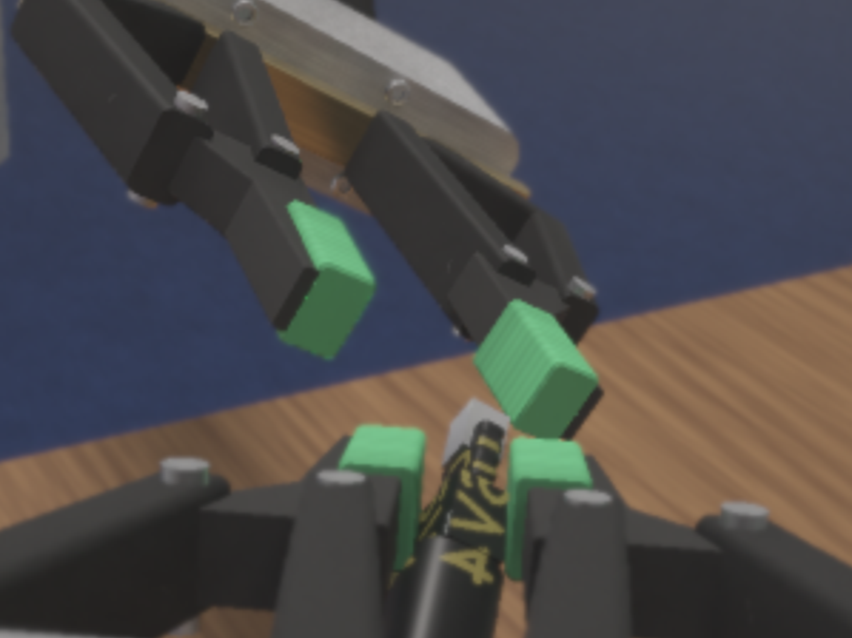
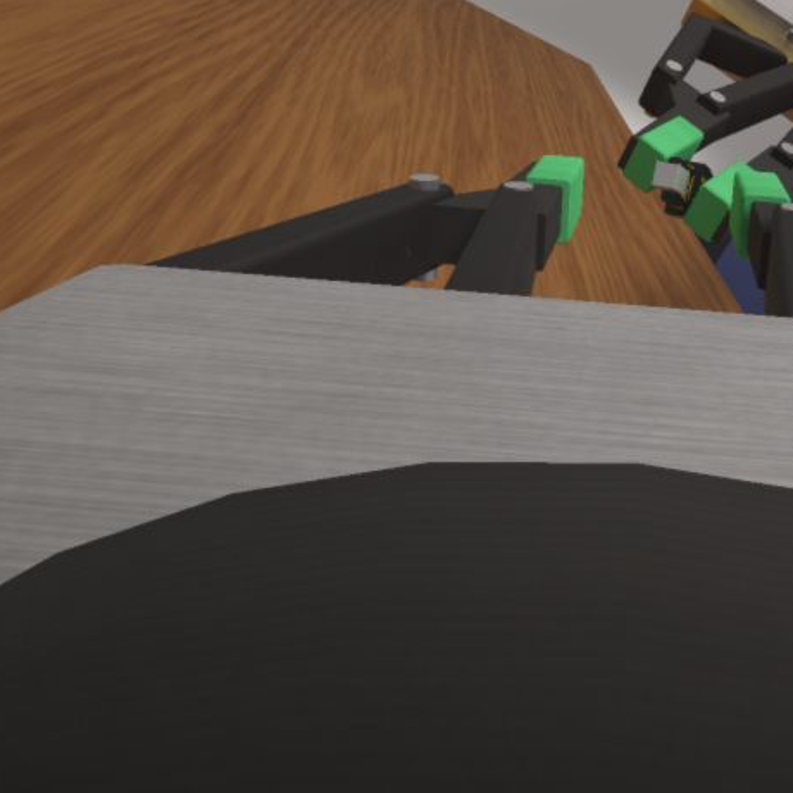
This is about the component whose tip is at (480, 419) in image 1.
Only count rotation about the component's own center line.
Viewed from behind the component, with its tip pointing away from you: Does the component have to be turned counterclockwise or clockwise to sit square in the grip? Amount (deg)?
27° counterclockwise
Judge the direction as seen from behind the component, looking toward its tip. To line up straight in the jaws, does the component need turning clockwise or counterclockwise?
Counterclockwise
